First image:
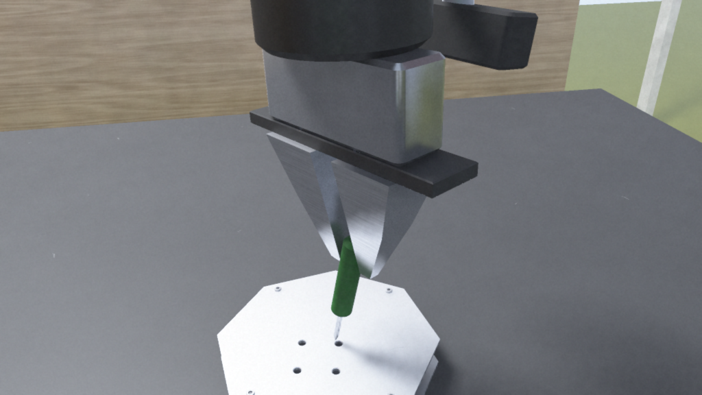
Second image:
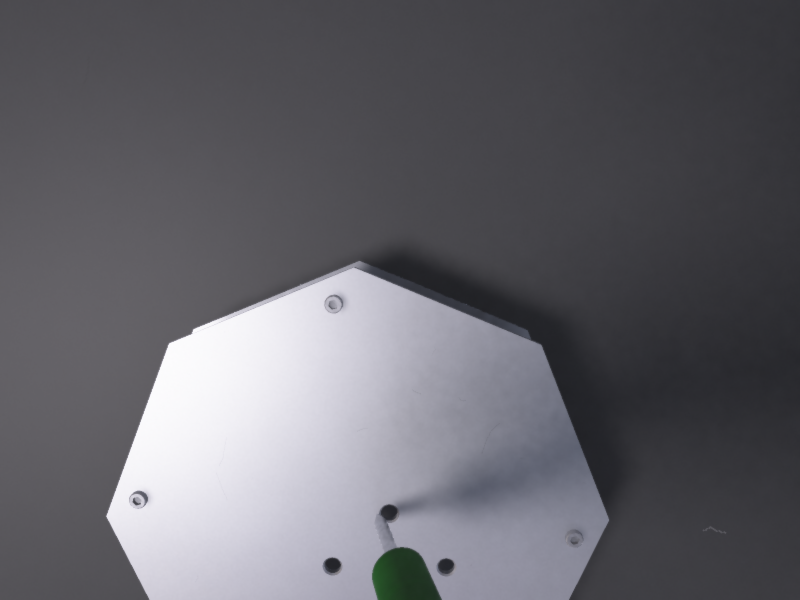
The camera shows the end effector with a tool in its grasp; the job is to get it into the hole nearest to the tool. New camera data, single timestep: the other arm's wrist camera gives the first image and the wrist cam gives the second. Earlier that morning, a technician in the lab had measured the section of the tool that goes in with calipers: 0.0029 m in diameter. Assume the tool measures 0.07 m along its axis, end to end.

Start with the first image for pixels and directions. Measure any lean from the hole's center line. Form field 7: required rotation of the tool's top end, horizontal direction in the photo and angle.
Left, 9°

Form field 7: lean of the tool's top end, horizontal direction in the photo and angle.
Right, 9°

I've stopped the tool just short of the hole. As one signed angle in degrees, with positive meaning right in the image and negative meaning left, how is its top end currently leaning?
9°

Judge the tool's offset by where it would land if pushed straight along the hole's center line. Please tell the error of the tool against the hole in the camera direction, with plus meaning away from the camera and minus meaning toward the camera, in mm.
+2 mm

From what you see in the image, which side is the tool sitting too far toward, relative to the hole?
The left

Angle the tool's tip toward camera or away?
toward

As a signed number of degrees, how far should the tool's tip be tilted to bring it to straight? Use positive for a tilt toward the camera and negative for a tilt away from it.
+9°
